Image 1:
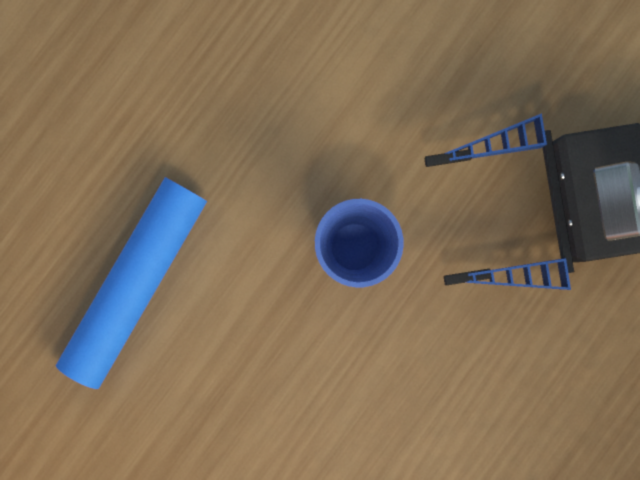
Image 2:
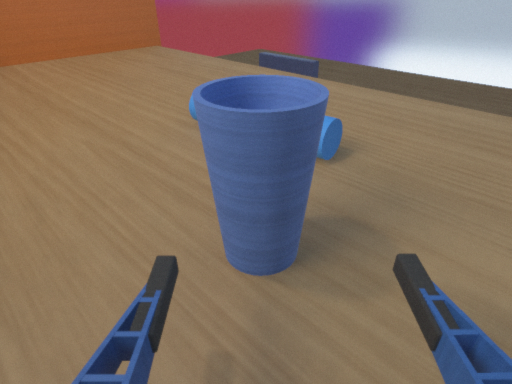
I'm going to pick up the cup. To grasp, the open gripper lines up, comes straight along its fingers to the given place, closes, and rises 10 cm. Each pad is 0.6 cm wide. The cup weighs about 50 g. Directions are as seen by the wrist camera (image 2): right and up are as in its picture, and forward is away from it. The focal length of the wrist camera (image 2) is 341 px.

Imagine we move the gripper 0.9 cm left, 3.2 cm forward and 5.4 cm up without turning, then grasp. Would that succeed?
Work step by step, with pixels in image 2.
Open fingertips: [174, 133] and [347, 132]
Their height above the table: 7.5 cm
Way in: clear.
The fingers overlap it by 2.5 cm from their tips.
Width at the pads: 5.6 cm
Once gripped, the pads press on it about 10° from head-on.
Weight: about 50 g
Center of mass: [260, 182]
The pads can hold that.
Answer: Yes.

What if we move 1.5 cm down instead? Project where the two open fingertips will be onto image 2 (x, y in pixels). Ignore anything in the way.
[177, 304] and [393, 302]

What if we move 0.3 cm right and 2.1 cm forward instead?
[194, 253] and [380, 251]

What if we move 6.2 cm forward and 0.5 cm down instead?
[202, 248] and [348, 247]

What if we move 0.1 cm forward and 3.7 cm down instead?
[178, 360] and [392, 358]
